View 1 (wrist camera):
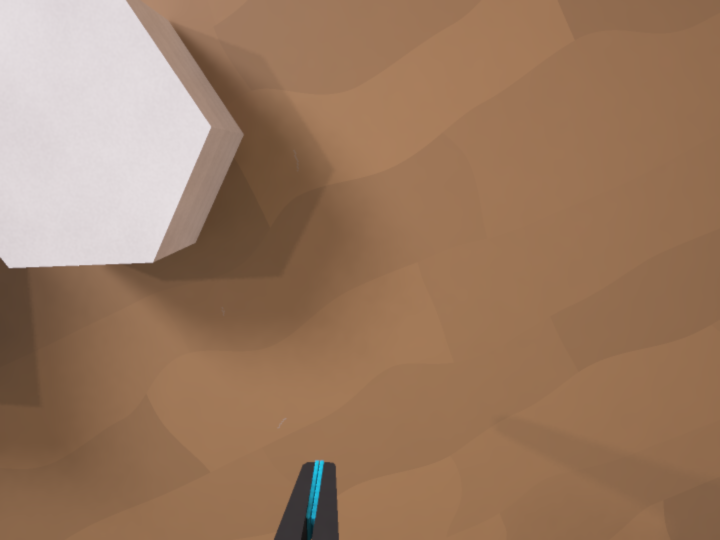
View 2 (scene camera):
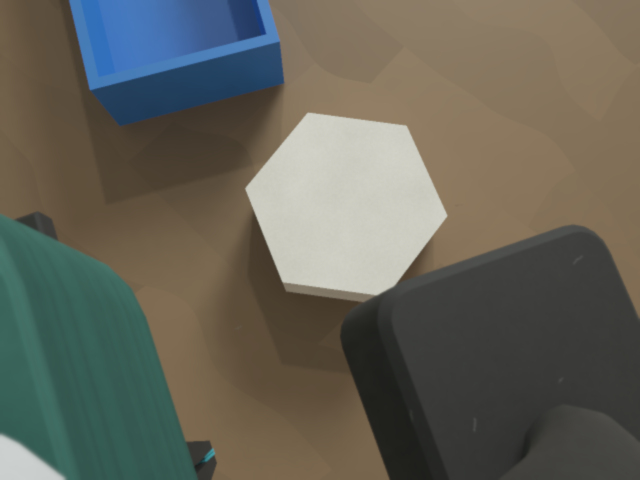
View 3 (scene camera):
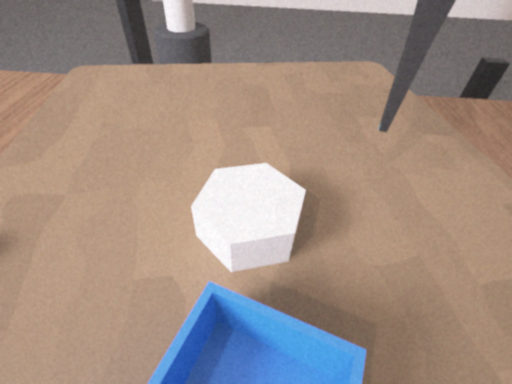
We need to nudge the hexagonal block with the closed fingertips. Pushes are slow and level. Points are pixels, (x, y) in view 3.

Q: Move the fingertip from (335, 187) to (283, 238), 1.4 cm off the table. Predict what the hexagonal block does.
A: It slides, and turns clockwise by about 15° (seen from above).
